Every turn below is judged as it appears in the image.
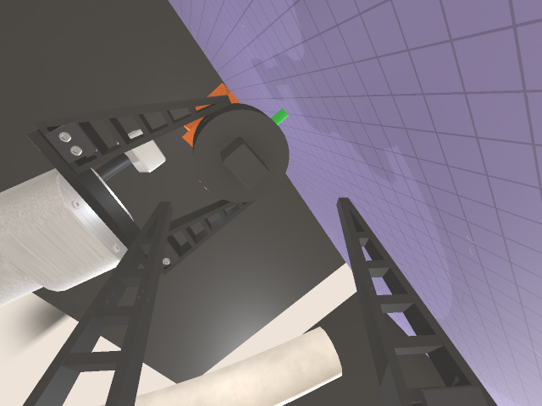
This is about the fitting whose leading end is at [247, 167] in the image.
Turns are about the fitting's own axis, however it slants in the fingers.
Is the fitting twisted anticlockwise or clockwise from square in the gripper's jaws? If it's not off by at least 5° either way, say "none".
anticlockwise

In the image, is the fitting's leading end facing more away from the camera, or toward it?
toward
